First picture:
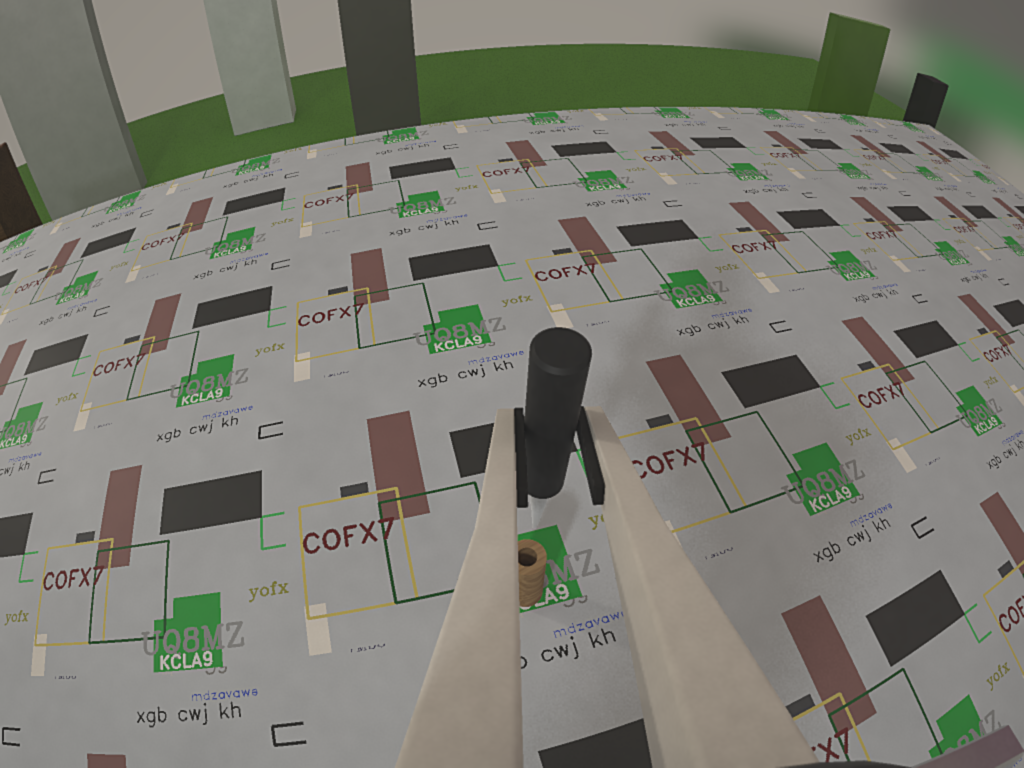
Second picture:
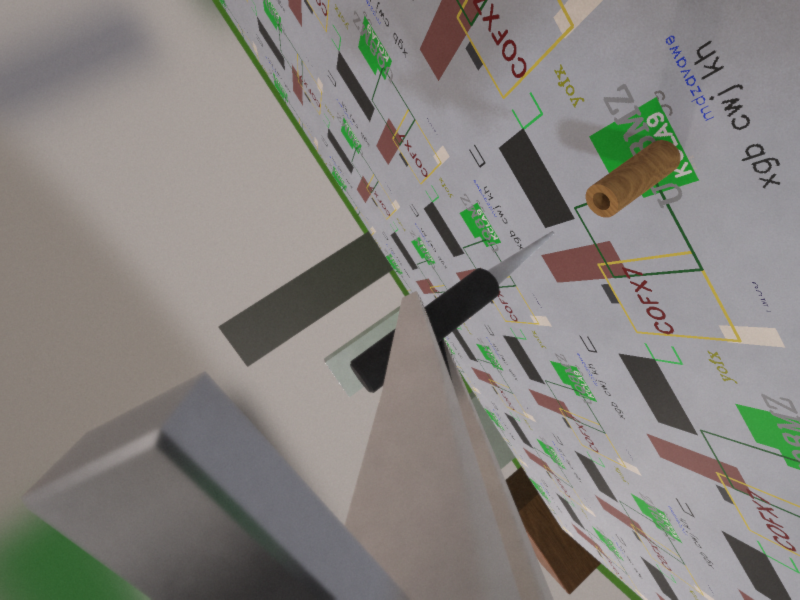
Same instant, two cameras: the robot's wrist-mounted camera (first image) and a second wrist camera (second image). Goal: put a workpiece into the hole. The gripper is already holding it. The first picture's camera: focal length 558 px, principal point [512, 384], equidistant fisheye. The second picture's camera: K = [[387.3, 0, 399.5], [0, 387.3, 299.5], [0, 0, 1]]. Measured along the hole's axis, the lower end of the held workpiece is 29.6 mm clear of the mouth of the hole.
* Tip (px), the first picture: [534, 527]
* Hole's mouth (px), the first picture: [526, 557]
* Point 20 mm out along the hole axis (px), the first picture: [527, 535]
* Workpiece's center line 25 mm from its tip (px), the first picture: [539, 497]
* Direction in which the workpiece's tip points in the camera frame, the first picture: [-0.02, 0.60, 0.80]
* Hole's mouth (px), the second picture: [601, 201]
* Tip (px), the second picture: [552, 232]
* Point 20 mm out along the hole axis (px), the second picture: [568, 225]
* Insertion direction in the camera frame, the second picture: [0.81, -0.56, 0.20]
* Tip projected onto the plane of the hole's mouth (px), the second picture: [602, 196]
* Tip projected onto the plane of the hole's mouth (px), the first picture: [532, 560]

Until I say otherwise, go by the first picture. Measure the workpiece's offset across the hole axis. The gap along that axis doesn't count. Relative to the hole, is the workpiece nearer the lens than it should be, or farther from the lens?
Nearer

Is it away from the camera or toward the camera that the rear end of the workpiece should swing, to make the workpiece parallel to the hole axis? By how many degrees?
Away, 5°

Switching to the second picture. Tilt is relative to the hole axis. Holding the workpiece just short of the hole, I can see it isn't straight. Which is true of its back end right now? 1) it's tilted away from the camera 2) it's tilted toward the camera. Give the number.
2
